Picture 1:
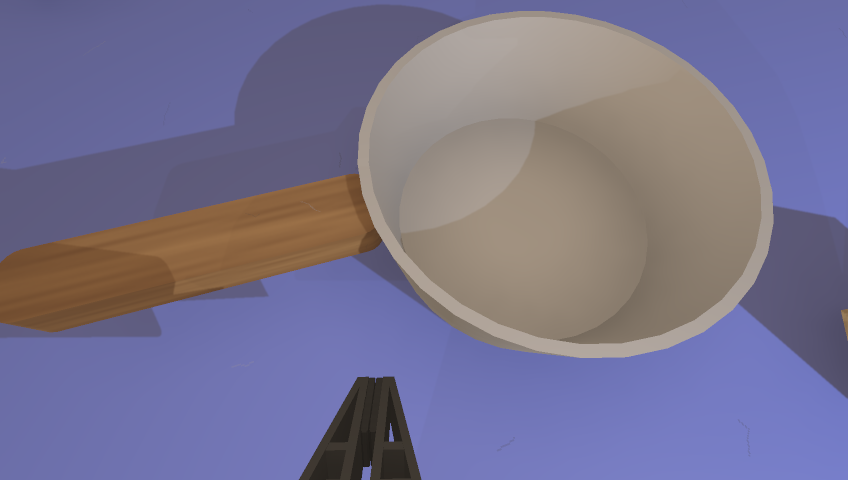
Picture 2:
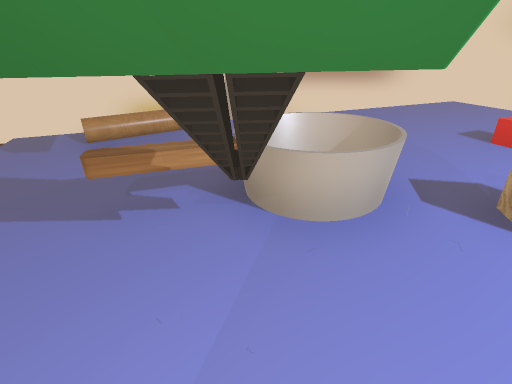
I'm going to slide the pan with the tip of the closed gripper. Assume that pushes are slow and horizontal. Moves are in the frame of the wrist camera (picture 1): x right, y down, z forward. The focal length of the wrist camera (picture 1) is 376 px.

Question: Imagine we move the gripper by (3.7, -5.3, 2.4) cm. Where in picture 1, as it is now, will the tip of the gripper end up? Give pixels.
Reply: (500, 200)

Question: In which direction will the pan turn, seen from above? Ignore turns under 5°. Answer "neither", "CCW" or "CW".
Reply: neither

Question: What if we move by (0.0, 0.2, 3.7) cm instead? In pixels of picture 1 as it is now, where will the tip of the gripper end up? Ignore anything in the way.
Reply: (389, 356)

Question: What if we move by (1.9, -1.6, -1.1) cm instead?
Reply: (450, 343)
